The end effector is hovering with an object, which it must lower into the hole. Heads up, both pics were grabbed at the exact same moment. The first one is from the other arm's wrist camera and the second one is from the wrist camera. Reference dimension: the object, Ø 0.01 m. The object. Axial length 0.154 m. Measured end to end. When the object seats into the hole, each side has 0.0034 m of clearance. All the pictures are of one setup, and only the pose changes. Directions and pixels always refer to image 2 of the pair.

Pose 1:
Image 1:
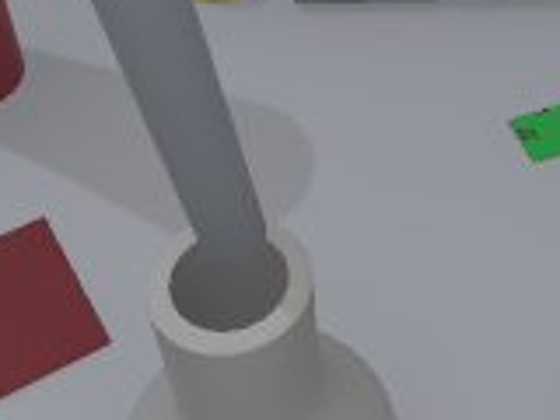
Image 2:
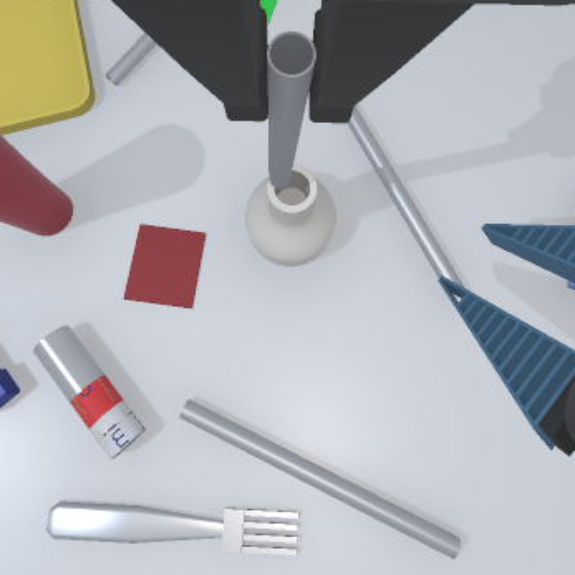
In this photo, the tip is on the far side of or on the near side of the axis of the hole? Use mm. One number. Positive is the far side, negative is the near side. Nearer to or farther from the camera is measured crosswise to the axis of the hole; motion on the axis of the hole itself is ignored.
+4.6

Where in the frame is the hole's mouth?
[292, 187]

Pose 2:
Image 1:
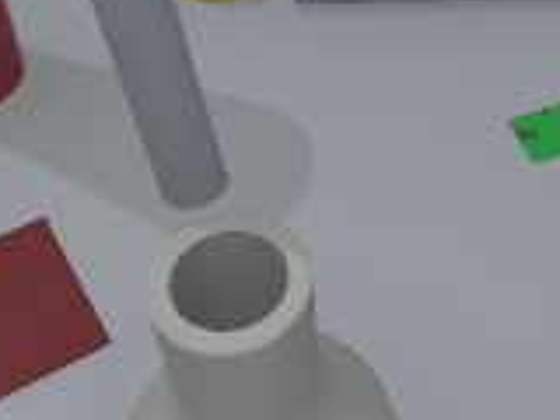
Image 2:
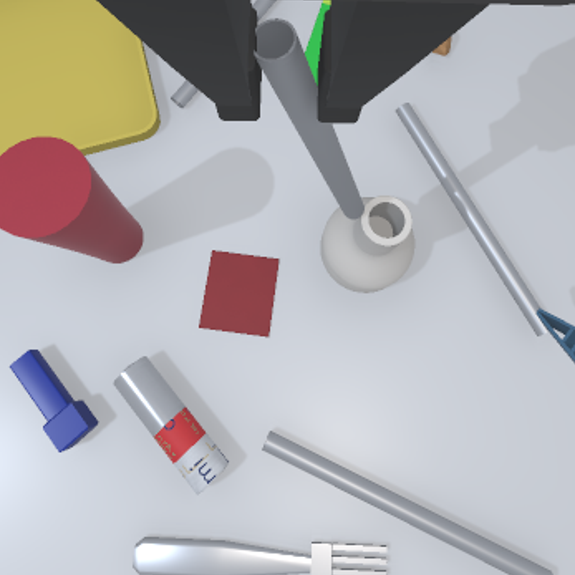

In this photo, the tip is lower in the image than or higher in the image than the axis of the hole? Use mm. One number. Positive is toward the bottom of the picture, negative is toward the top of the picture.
-4.7

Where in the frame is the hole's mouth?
[386, 220]
